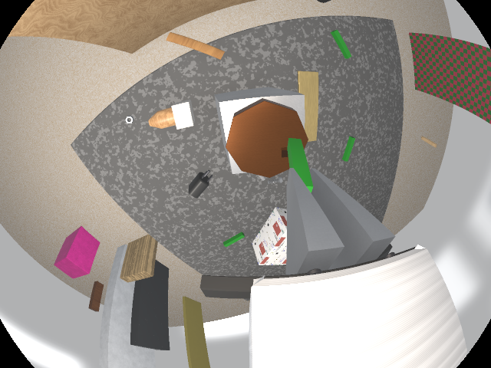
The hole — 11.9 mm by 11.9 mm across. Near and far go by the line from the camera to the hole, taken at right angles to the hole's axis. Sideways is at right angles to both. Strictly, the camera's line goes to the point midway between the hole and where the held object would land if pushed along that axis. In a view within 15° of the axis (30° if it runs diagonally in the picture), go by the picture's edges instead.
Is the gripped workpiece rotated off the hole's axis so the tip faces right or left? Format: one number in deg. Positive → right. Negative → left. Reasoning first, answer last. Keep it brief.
Tip at (293, 143)
30 mm back along its center line: (297, 162)
If it were straight, that would be at (302, 158)
The difference has a component of 6.2 px left
At about 1.24 px/mm, that's 6.2 / 1.24 = 5.0 mm
Its back end leans asin(5.0 / 30) = 10° that way, so its tip points right
So: 10

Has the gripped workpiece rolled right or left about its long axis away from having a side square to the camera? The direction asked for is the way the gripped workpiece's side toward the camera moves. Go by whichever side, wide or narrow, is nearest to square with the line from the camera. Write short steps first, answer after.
Across its tip, its midline runs from (287, 143) to (299, 144)
Square to the camera, that would run from (287, 145) to (299, 142)
So it's rolled about 19° right
So: Right

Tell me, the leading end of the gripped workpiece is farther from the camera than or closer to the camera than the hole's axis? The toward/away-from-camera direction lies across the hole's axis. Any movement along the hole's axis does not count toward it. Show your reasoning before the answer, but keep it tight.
Tip at (293, 143), hole at (286, 152)
Gap along the axis ≈ 18.6 mm
Pushed straight in, it lands at (289, 136)
Its miss has a component of 12.3 px closer to the camera
Scale that way ≈ 0.85 px/mm
Offset = 12.3 / 0.85 = 14.5 mm
So: Closer

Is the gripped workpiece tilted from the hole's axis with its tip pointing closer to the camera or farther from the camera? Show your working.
If it were straight, the gripped workpiece would be seen about 27° from end-on
It's seen about 30° from end-on
Its back end leans 30 - 27 = 3° farther from the camera, so its tip points closer to the camera
So: Closer
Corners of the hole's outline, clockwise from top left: (281, 147), (292, 146), (292, 156), (281, 157)
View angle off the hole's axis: 28°
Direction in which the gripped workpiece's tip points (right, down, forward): [0.12, -0.68, 0.72]
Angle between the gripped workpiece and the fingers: 11°
